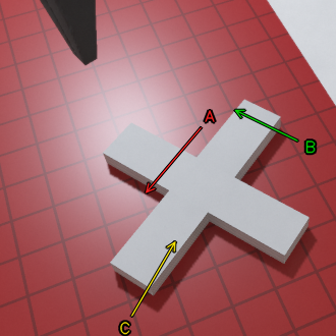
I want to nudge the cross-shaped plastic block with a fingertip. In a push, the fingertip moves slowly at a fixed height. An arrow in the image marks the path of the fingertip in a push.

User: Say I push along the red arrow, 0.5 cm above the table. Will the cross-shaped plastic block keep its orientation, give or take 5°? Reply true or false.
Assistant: false
